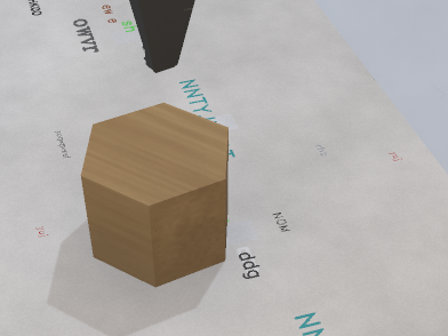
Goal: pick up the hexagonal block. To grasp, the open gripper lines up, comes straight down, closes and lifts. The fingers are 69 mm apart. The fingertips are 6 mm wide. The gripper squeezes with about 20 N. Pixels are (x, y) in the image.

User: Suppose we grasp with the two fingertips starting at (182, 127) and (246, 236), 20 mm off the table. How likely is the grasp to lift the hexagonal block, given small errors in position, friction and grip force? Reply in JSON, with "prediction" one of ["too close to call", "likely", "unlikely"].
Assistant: {"prediction": "too close to call"}
